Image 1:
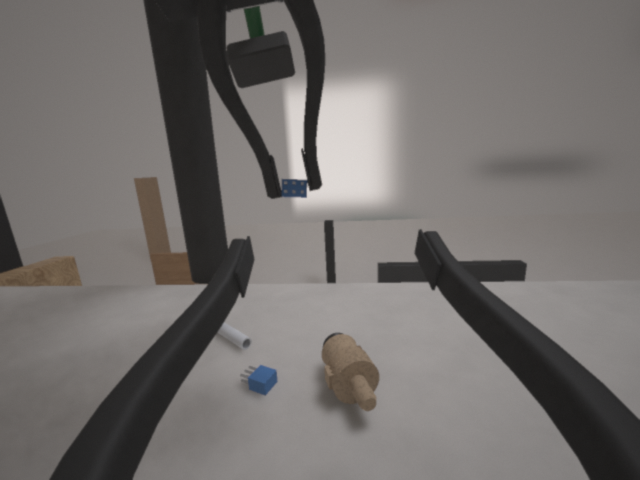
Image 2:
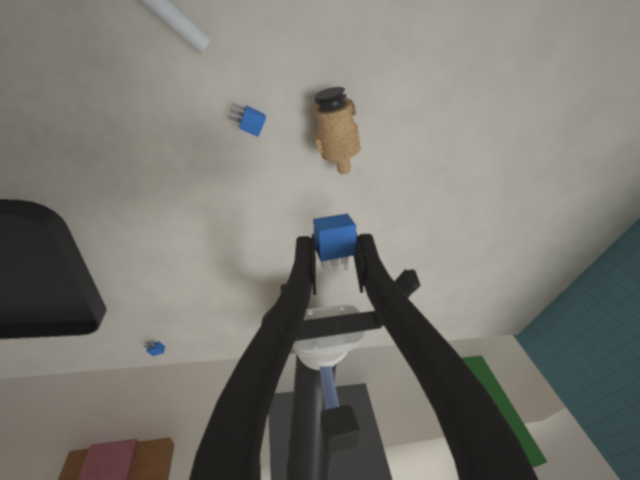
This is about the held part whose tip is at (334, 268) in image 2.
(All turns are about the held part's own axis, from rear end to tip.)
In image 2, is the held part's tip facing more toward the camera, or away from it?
Away

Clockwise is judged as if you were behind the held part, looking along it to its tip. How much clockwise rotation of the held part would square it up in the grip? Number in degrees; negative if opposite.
13

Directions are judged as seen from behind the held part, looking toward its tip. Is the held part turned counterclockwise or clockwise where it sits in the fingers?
Counterclockwise

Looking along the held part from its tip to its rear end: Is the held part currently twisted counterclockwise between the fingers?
No
